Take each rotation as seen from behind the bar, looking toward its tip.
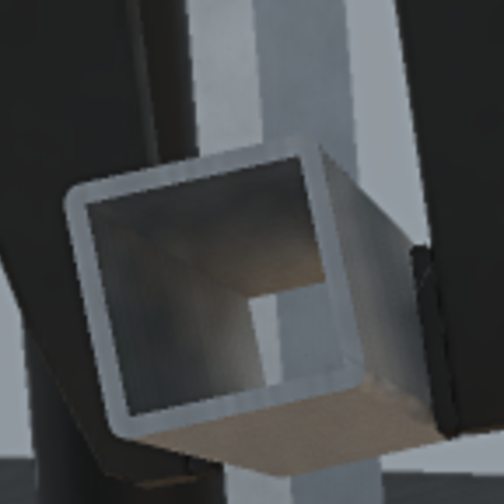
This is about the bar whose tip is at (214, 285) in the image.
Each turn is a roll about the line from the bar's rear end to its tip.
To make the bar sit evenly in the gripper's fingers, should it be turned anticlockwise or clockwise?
Anticlockwise
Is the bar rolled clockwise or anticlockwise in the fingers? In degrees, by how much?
4° clockwise
